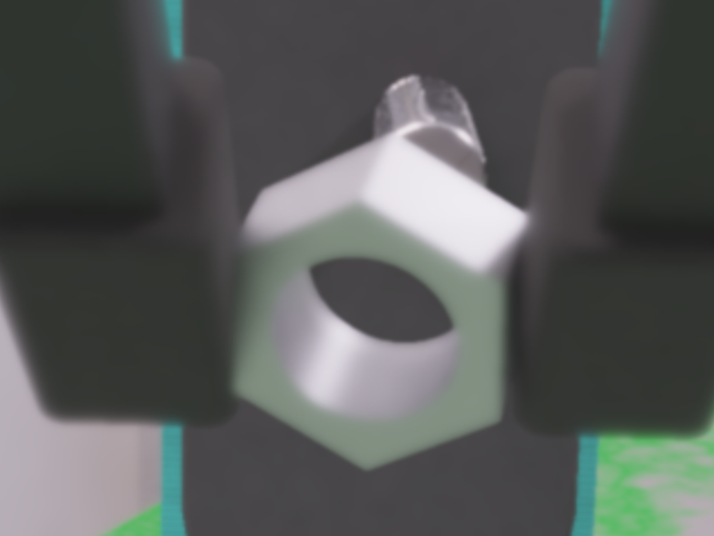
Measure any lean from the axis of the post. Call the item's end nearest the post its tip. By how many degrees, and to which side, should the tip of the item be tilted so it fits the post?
12° to the left
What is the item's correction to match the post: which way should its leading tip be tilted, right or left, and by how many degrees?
Left, 12 degrees
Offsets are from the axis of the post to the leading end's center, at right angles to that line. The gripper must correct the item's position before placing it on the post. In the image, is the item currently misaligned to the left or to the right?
To the left
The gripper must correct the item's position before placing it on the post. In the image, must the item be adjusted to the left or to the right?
To the right
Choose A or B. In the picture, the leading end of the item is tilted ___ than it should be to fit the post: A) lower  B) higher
B
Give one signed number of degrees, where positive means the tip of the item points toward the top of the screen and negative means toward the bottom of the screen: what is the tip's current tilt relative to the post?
18
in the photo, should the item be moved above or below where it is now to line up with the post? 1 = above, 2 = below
2
